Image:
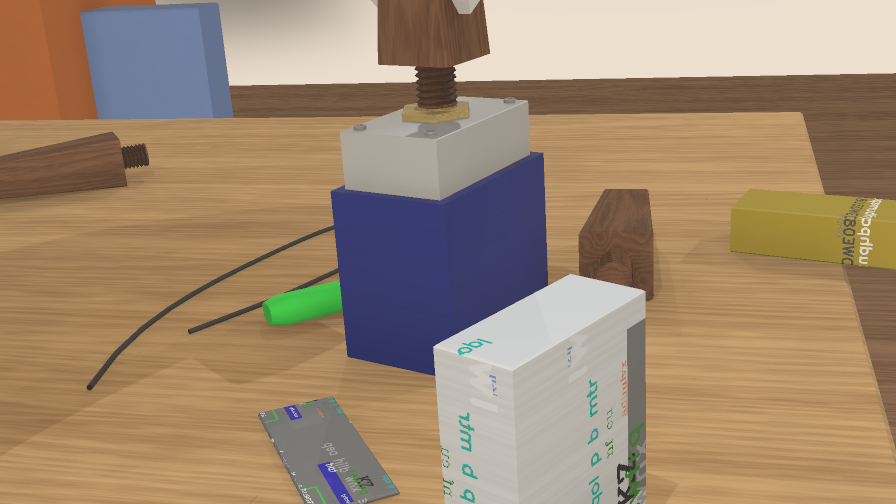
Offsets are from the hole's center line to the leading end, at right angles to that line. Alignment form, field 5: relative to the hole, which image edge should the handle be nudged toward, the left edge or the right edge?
Left edge
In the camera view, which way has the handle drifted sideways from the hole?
To the right
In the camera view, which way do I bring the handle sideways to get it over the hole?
To the left
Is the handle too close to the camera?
Yes.
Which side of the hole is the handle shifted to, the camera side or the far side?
The camera side, 11 mm.
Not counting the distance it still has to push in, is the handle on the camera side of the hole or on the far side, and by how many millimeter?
On the camera side, 11 mm.
